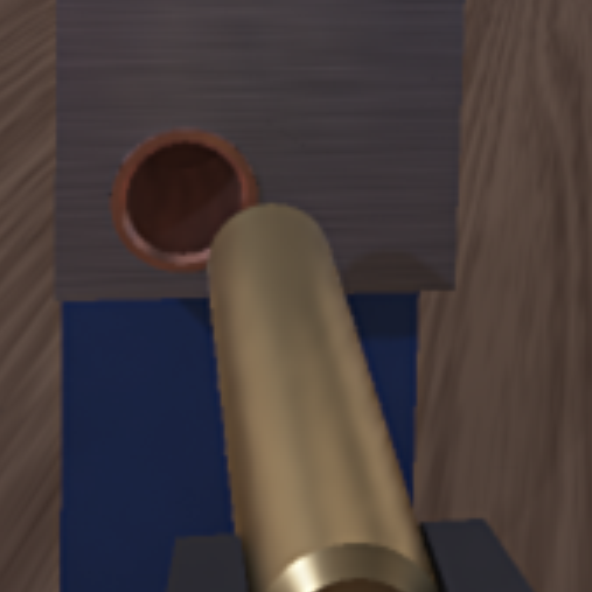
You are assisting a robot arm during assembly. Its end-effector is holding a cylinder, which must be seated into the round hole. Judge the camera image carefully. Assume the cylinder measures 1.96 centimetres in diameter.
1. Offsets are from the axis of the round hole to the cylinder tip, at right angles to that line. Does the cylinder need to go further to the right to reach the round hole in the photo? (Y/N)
N
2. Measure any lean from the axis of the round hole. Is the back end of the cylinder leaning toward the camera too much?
Yes
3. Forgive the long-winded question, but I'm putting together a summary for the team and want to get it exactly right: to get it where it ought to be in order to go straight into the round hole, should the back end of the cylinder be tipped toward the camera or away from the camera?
Away
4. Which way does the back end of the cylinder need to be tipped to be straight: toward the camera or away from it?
The back end needs to be tipped away from the camera.
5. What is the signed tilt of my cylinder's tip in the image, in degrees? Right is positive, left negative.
-2°
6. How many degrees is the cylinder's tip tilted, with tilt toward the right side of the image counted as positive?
-2°
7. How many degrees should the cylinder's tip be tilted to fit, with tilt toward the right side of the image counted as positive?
2°
